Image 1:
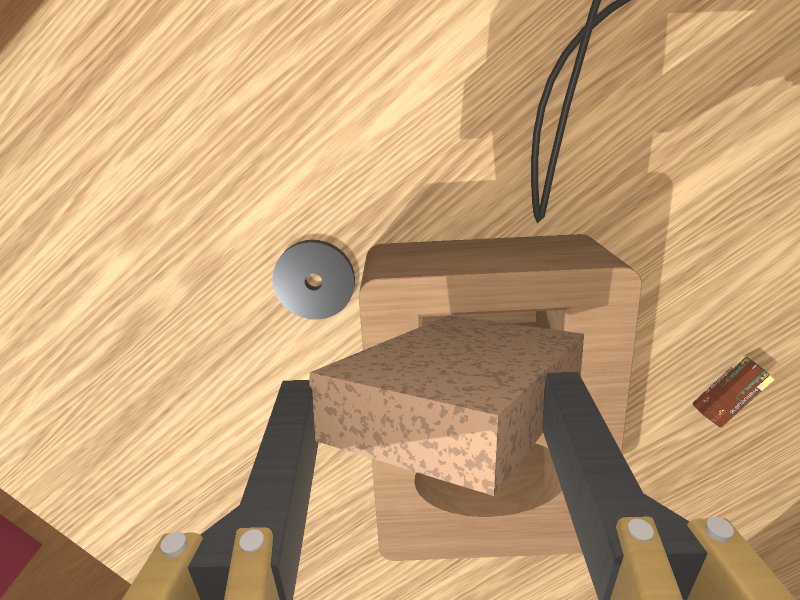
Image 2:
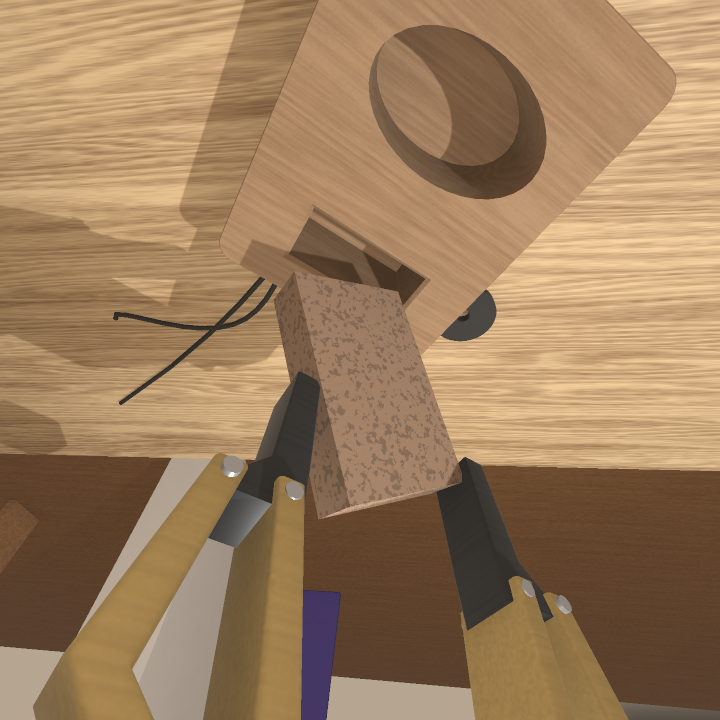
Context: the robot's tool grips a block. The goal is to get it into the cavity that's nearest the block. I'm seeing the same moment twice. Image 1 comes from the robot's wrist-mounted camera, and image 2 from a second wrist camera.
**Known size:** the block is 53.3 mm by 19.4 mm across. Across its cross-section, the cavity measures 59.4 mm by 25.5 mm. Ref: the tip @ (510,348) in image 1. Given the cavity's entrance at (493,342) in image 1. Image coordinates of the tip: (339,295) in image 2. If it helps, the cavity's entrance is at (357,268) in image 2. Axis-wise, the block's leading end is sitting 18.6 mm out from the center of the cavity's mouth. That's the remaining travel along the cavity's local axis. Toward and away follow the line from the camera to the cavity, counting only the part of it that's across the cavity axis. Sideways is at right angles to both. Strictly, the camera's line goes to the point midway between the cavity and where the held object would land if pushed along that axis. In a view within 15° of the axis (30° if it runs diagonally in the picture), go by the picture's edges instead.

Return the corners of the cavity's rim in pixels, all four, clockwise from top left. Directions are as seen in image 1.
(422,318), (566,311), (562,366), (424,372)
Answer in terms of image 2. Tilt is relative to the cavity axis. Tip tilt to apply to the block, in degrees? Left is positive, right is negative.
-24°
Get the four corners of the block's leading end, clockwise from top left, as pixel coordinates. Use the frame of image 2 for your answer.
(294,270), (397,291), (373,314), (273,299)
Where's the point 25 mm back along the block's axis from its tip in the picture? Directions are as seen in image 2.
(353,345)
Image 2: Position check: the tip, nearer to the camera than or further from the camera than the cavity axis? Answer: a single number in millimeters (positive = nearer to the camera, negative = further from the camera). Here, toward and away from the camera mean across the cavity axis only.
-5
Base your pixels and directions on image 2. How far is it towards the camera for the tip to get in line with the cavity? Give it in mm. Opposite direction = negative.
5
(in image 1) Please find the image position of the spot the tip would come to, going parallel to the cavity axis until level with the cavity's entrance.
(501,328)
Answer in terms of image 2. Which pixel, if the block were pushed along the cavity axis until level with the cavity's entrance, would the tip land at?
(344,274)
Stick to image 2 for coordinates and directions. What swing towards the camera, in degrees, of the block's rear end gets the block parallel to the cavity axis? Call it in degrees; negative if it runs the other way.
22
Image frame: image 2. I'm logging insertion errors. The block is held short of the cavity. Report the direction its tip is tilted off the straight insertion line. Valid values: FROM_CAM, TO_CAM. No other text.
TO_CAM
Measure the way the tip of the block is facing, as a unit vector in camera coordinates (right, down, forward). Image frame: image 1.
[0.51, -0.15, 0.85]
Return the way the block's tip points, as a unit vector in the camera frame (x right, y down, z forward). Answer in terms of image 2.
[-0.25, -0.89, 0.39]
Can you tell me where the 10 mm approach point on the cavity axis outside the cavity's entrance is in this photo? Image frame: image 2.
(355,278)
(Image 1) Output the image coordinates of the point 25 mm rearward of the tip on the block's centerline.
(486,364)
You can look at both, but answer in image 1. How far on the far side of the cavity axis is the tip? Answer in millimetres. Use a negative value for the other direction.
-5
